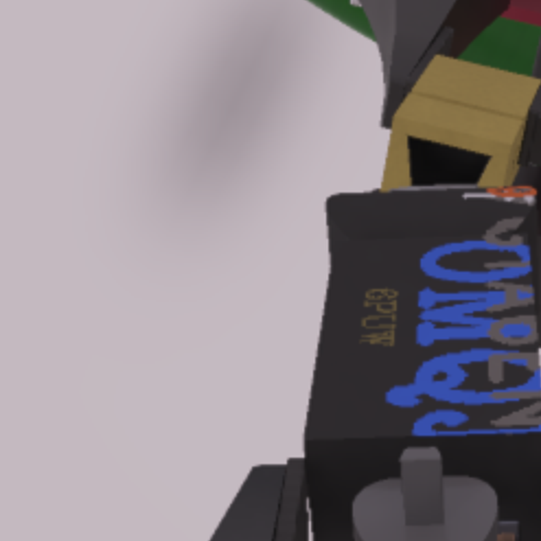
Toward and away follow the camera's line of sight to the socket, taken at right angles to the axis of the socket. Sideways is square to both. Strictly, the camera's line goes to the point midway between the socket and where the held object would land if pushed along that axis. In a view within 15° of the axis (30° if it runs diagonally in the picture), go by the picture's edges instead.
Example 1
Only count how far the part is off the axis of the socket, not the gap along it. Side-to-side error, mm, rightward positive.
0.7 mm
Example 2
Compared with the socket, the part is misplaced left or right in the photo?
Right
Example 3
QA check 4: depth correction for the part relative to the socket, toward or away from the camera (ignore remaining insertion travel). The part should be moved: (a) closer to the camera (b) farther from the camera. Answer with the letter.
b
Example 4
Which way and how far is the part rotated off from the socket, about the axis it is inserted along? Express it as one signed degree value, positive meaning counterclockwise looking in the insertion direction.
+13°
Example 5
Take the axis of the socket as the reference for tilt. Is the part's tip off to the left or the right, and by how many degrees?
The left, 10°
